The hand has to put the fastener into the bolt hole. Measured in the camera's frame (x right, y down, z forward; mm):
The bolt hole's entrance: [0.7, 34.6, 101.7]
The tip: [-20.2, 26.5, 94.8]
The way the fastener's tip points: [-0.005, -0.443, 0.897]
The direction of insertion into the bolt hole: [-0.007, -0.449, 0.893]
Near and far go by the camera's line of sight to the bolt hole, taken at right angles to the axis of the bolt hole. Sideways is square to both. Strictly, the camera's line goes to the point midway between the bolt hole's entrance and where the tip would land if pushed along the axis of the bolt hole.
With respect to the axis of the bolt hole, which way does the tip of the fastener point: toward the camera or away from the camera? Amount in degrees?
Away, 0.4°
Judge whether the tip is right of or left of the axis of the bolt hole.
Left
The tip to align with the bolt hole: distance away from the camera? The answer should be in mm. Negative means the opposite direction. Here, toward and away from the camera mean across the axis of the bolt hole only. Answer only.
7.6
